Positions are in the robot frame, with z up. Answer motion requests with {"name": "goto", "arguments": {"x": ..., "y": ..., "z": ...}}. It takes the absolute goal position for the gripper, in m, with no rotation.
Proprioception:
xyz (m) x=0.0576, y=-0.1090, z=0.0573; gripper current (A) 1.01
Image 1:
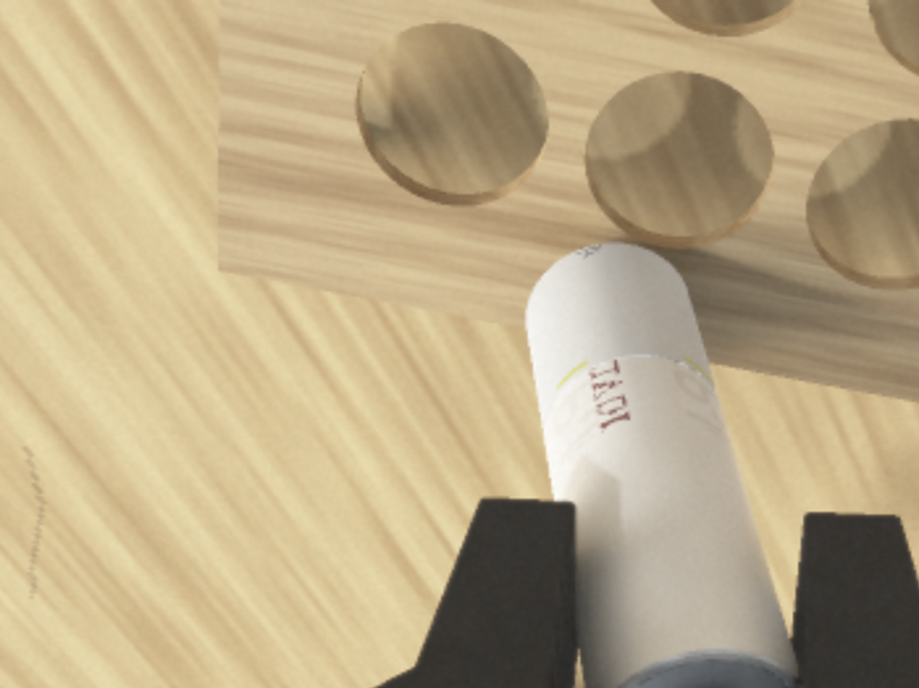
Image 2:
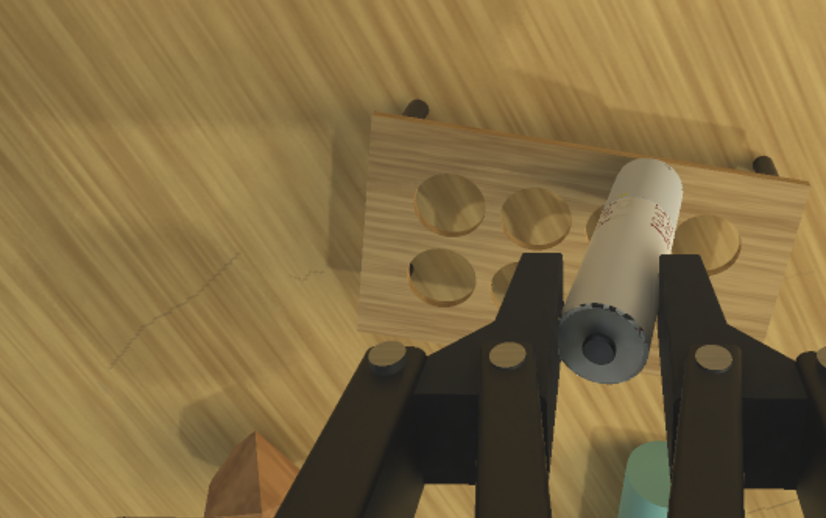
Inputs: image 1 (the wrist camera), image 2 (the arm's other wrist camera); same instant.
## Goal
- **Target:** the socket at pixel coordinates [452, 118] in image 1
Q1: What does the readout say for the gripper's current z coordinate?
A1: 0.0573 m

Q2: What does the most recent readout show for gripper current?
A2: 1.01 A

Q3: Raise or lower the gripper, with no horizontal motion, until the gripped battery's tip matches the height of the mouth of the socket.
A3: {"name": "goto", "arguments": {"x": 0.0576, "y": -0.1090, "z": 0.0542}}
